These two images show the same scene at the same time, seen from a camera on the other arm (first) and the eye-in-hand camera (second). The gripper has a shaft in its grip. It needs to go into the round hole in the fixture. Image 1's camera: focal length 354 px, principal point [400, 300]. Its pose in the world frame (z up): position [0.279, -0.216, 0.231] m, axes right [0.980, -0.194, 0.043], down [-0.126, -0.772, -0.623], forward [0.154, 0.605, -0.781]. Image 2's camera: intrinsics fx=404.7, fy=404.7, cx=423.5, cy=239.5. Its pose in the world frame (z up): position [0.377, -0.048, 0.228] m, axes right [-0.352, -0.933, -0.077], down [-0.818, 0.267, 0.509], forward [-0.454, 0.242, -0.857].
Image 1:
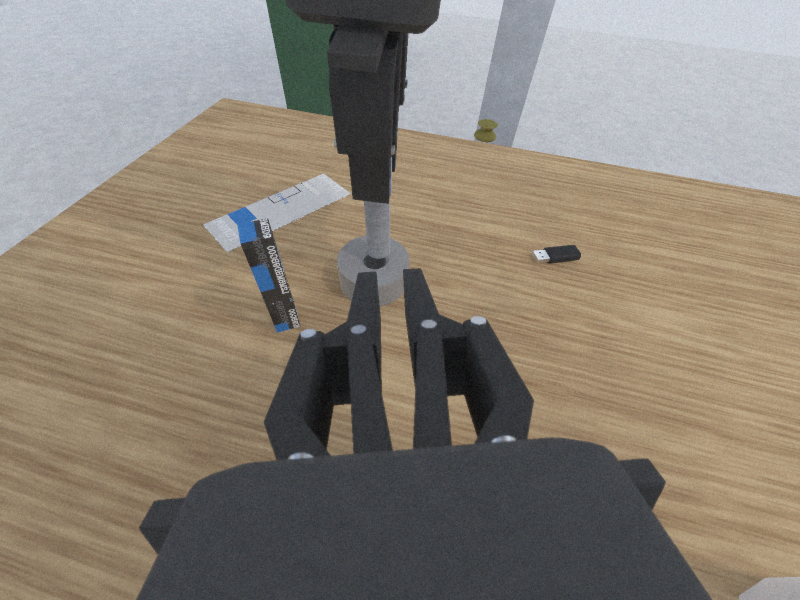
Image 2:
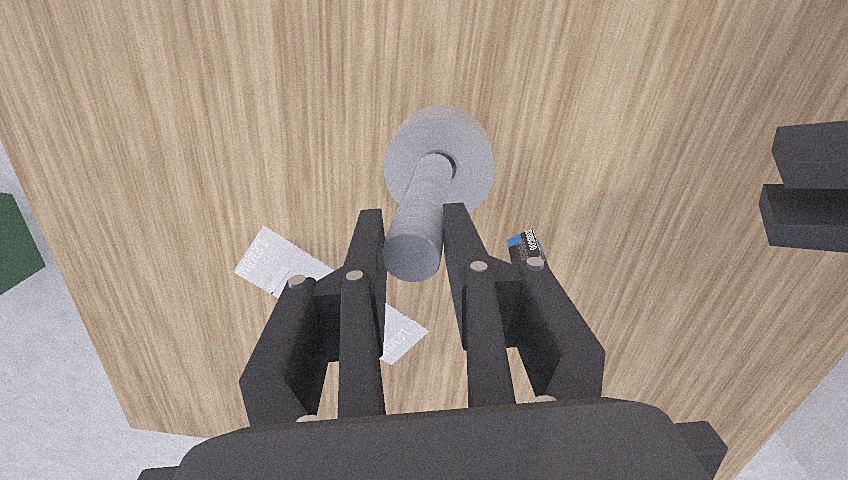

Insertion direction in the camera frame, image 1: [-0.04, 0.62, 0.78]
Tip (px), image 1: [378, 250]
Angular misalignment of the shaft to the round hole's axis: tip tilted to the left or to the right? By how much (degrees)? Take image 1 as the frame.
Right, 2°
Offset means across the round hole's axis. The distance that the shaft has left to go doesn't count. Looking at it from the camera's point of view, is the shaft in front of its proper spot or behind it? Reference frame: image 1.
behind
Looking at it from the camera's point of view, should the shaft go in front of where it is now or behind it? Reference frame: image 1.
front
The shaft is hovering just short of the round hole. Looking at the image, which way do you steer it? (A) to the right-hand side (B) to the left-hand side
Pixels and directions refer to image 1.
B
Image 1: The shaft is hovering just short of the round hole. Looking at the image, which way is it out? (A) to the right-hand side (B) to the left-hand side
A
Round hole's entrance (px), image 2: [438, 170]
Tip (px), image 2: [434, 170]
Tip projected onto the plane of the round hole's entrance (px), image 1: [378, 258]
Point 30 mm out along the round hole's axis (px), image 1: [374, 230]
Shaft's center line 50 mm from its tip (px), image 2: [420, 219]
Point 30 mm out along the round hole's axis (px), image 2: [435, 193]
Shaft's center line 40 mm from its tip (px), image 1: [377, 207]
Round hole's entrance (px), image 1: [374, 259]
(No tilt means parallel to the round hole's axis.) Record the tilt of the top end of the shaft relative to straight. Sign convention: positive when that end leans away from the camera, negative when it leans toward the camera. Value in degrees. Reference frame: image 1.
4°
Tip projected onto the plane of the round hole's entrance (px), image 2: [435, 165]
